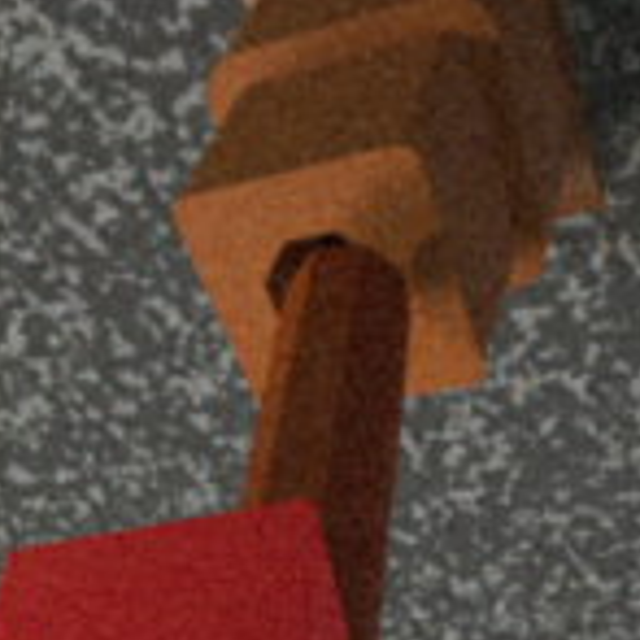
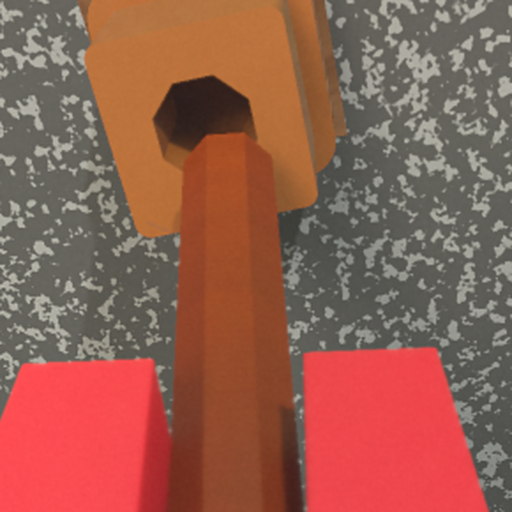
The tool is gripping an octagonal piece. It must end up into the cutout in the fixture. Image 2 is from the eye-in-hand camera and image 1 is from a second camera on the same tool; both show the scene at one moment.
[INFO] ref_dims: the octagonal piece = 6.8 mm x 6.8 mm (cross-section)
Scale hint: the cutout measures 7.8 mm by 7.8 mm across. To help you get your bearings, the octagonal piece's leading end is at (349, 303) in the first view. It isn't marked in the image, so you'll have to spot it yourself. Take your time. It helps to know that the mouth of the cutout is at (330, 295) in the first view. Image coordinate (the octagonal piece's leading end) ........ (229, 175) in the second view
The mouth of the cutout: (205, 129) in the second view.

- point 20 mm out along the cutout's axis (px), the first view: (239, 517)
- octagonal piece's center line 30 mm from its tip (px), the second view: (235, 433)
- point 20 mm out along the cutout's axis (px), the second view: (183, 224)
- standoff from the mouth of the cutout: 4 mm
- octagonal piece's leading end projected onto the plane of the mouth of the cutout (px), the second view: (231, 159)
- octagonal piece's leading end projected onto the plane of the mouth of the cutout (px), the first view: (364, 264)
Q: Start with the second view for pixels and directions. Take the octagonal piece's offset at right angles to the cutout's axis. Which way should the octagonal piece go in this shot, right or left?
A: It should go left.
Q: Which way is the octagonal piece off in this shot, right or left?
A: It's off to the right.
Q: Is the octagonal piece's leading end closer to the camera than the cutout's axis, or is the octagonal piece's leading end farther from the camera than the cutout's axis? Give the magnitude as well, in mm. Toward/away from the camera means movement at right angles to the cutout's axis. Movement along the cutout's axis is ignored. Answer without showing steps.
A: farther, 2 mm
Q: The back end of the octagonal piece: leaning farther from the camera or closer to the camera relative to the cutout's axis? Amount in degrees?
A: farther, 7.8 deg
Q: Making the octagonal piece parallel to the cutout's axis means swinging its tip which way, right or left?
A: right
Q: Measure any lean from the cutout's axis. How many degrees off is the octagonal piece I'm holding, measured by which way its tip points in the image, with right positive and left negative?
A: -5.2°
